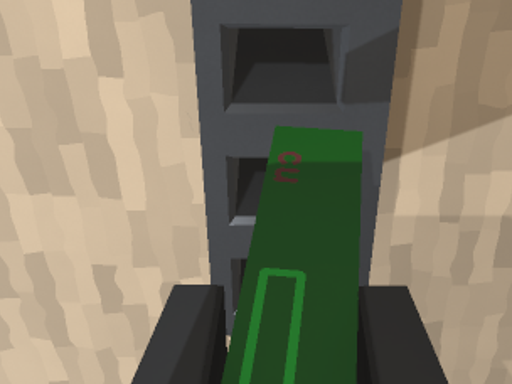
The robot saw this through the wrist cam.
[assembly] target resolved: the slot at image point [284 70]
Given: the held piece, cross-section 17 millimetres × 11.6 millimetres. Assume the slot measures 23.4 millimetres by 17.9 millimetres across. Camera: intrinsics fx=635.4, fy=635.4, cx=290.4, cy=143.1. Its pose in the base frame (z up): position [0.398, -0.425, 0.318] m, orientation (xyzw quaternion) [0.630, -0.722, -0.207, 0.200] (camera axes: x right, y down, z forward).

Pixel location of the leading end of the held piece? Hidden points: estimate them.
(318, 149)
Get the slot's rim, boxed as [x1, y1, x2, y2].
[227, 30, 342, 107]
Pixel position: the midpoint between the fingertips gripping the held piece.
(290, 321)
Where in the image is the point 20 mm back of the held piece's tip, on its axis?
(310, 219)
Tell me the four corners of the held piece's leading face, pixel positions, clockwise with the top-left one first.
(279, 126), (358, 131), (355, 171), (279, 165)
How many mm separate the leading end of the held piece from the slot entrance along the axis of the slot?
14.9 mm
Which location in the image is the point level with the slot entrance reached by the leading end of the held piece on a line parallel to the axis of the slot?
(313, 111)
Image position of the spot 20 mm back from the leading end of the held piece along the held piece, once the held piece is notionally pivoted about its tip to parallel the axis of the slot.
(325, 213)
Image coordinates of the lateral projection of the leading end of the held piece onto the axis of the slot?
(286, 105)
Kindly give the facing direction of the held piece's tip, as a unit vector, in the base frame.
[0.06, -0.14, -0.99]
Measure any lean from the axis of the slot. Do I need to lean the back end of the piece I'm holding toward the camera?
Yes.
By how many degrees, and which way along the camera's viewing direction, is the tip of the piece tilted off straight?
4° toward the camera
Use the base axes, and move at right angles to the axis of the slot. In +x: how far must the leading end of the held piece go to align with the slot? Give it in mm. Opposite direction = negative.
10.9
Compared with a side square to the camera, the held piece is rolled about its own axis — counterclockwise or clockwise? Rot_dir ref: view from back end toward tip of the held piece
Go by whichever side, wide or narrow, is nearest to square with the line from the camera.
counterclockwise
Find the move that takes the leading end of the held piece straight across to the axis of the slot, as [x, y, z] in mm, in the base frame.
[10.9, 5.0, 0.0]
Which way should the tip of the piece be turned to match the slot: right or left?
Left
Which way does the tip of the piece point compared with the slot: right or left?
Right
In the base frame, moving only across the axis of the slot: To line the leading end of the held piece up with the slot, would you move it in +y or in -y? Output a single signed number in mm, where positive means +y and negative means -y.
5.0
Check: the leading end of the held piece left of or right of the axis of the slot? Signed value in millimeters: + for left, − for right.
-5.5
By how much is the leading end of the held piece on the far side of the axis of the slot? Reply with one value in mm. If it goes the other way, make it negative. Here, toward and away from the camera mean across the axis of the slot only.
10.7
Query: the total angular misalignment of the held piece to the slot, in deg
9
